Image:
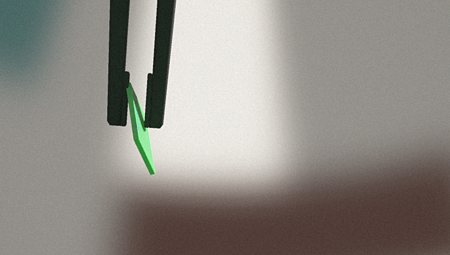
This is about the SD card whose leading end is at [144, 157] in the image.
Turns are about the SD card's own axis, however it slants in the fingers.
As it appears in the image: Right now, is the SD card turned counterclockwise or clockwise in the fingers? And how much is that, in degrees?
Counterclockwise, 19 degrees

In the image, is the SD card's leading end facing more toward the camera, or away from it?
Toward
